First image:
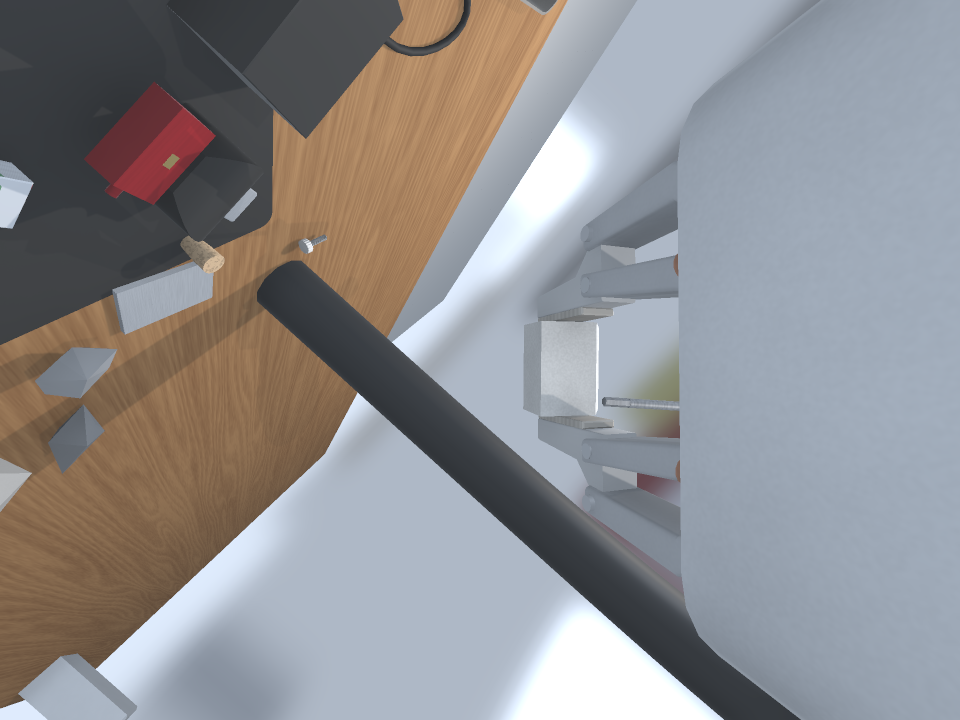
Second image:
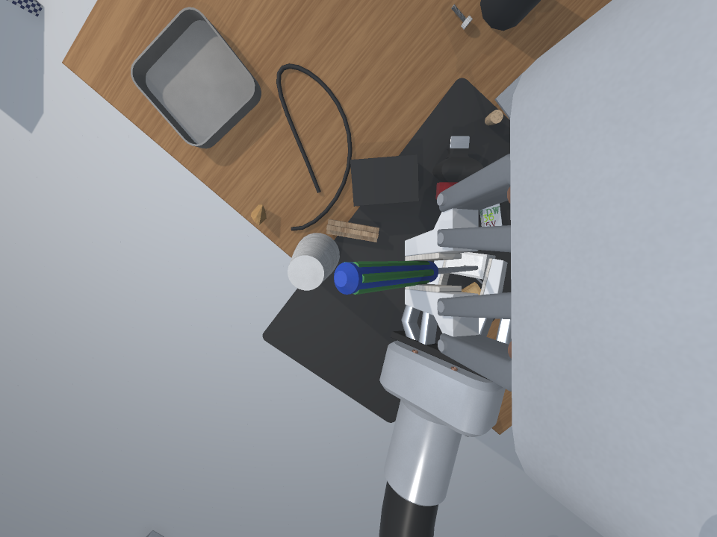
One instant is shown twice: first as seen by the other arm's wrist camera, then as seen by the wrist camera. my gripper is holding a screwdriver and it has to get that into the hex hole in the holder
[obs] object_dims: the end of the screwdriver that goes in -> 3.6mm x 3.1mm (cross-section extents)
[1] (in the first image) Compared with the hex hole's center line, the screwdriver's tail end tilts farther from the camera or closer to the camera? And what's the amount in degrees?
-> closer, 1°
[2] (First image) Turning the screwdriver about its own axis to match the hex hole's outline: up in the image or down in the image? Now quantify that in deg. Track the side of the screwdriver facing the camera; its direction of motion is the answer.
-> Unclear from this view: probably between 41° up and 8° down. I'd look again from closer, or from another side.
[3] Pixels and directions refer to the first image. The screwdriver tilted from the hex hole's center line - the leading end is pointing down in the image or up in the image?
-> up
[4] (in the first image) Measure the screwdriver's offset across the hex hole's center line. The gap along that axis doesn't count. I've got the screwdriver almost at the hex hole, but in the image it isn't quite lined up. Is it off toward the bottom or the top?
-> bottom
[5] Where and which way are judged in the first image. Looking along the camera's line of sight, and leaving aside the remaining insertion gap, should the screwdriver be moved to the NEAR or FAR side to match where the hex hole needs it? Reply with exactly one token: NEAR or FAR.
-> NEAR
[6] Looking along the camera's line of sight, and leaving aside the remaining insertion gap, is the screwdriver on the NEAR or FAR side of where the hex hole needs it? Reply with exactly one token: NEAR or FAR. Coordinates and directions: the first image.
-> FAR
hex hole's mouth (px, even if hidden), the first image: (592, 373)
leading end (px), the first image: (603, 401)
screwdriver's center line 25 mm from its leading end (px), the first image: (663, 405)
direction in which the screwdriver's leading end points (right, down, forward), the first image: [-0.98, -0.07, -0.18]
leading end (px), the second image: (476, 267)
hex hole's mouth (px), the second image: (465, 267)
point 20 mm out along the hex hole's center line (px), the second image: (454, 267)
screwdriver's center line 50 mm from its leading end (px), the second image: (452, 269)
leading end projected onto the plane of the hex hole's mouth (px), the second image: (478, 267)
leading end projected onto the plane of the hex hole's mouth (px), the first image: (589, 401)
